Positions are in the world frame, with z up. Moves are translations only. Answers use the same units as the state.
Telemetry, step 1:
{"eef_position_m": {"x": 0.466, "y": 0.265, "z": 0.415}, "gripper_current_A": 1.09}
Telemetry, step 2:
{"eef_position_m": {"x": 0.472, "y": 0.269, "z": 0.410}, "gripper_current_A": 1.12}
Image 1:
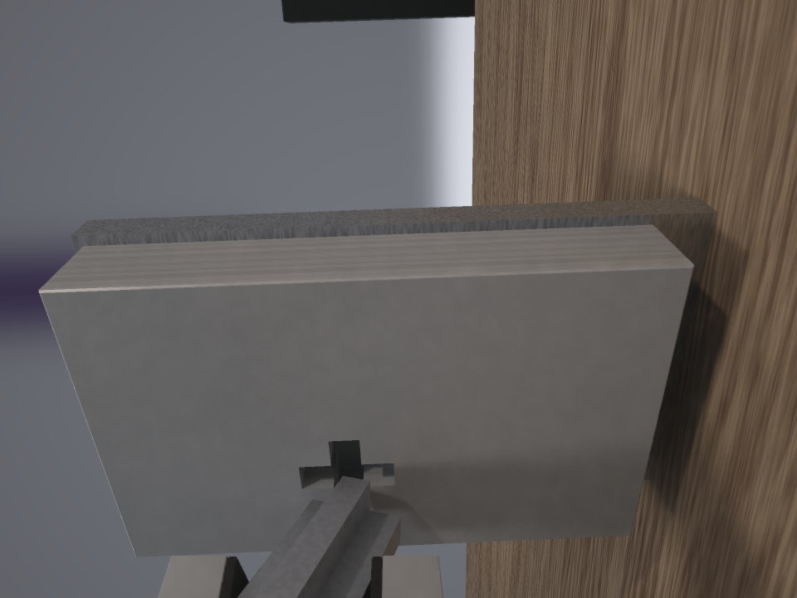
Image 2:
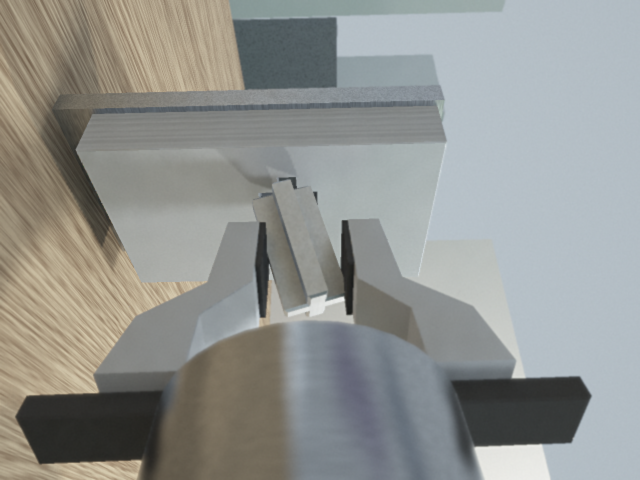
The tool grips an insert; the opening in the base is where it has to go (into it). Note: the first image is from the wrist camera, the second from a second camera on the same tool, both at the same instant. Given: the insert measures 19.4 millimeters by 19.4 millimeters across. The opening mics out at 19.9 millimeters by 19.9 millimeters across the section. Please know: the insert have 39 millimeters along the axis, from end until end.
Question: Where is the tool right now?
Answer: {"x": 0.472, "y": 0.269, "z": 0.410}
